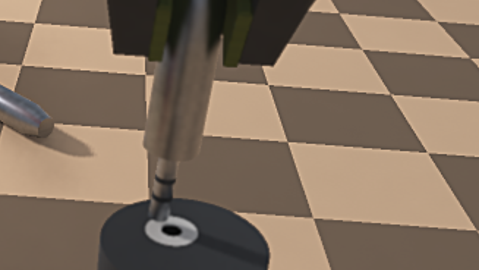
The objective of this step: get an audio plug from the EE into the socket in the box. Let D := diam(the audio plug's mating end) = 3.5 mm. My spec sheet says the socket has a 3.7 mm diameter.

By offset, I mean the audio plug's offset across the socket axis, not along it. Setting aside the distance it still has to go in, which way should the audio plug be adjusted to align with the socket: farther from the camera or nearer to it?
Nearer
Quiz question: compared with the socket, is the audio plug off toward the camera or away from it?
Away from it
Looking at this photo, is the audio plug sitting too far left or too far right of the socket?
It's sitting too far left.
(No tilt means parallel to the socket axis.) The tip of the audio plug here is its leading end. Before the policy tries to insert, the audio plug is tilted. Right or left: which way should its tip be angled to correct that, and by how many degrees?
Right, 3 degrees
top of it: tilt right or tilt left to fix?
left
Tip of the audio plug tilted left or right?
Left
